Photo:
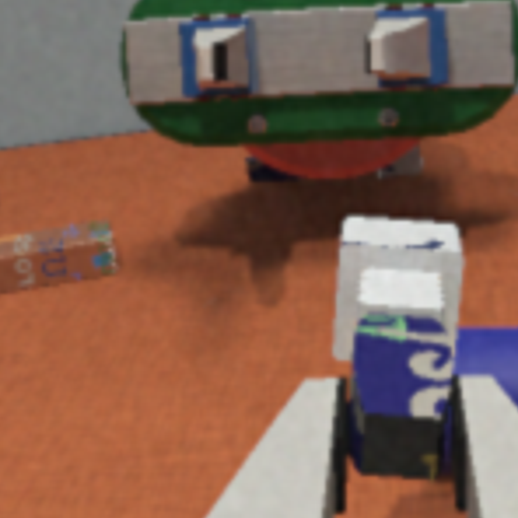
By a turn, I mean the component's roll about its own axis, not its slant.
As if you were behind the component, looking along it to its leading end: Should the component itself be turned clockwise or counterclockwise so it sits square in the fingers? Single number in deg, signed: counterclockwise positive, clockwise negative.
5
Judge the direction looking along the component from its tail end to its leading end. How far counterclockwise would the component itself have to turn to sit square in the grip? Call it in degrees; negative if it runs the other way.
5
